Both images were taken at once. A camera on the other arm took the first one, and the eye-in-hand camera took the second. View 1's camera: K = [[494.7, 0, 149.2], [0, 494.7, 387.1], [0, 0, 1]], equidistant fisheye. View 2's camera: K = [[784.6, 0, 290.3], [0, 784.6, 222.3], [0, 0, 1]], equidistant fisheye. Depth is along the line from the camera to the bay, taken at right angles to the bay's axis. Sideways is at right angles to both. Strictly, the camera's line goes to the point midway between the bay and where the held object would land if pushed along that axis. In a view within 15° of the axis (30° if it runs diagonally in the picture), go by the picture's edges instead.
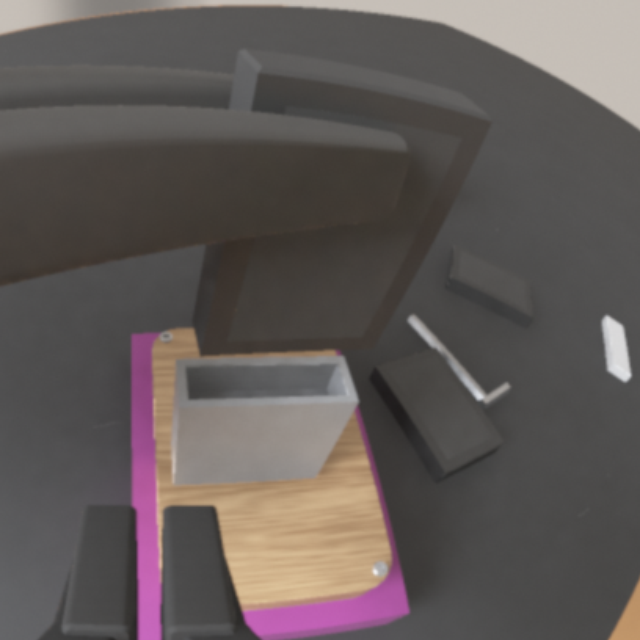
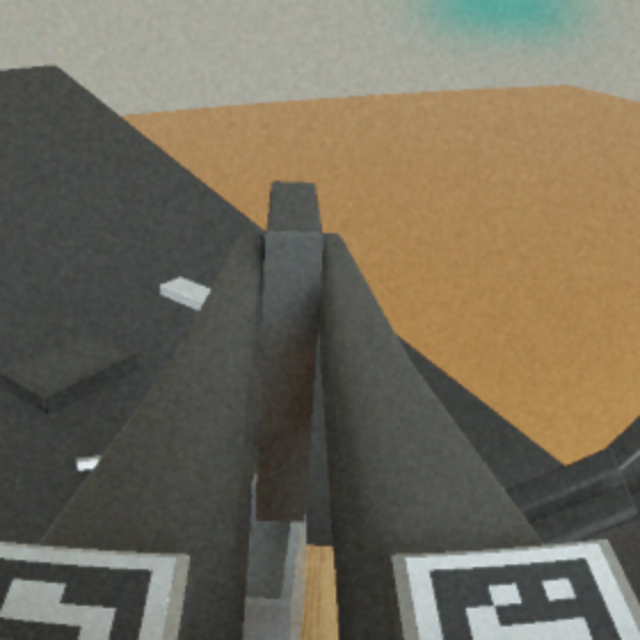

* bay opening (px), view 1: (268, 380)
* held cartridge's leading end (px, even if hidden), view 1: (285, 337)
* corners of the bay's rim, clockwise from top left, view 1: (185, 366), (337, 363), (347, 394), (188, 399)
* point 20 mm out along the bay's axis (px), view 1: (283, 324)
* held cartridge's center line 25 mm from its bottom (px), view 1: (320, 248)
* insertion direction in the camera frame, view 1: [0.01, 0.60, 0.80]
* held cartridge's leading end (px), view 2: (281, 468)
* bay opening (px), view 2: (266, 534)
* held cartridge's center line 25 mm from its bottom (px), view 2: (286, 364)
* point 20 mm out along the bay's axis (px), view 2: (265, 465)
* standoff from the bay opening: 19.6 mm
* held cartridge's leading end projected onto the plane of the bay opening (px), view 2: (281, 535)
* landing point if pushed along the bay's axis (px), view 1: (269, 391)

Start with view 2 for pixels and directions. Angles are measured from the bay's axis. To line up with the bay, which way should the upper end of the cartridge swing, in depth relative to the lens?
Toward the lens

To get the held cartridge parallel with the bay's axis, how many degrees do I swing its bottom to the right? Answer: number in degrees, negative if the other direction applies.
3

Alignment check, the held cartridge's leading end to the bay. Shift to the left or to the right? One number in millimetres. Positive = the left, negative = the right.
3.4

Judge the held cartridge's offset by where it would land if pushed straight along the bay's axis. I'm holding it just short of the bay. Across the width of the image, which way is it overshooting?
To the right.

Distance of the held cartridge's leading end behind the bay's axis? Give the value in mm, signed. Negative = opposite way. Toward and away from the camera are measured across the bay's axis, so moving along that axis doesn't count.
-0.6

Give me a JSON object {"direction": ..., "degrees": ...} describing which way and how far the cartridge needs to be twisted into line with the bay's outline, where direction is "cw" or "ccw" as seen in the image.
{"direction": "cw", "degrees": 5}

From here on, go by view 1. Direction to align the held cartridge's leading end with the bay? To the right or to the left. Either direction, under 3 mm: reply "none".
none
